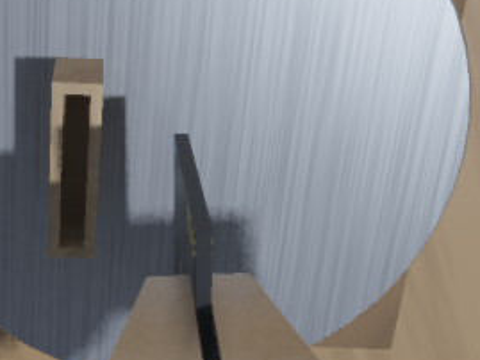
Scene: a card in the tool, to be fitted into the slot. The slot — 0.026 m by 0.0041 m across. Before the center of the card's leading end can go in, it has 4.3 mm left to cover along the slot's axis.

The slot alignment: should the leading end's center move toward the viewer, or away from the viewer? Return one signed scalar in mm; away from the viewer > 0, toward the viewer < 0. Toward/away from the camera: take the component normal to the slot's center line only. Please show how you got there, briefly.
Leading end at (180, 206), slot at (74, 174)
Gap along the axis ≈ 4.3 mm
Pushed straight in, it lands at (178, 194)
Its miss has a component of 27.6 px away from the viewer
Scale that way ≈ 5.83 px/mm
Offset = 27.6 / 5.83 = 4.7 mm
Answer: -4.7
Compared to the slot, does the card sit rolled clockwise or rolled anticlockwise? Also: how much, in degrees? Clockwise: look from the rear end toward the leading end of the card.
5 deg anticlockwise
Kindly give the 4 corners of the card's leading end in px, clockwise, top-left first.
(173, 133), (187, 132), (187, 274), (173, 274)
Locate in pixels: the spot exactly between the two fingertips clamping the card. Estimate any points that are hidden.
(196, 289)
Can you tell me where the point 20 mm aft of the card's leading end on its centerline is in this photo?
(193, 270)
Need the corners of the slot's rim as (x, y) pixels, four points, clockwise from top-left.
(63, 93), (90, 95), (84, 248), (58, 247)
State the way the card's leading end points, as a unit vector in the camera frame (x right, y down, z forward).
[-0.01, -0.41, 0.91]
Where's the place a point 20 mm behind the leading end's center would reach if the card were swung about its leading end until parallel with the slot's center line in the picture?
(193, 270)
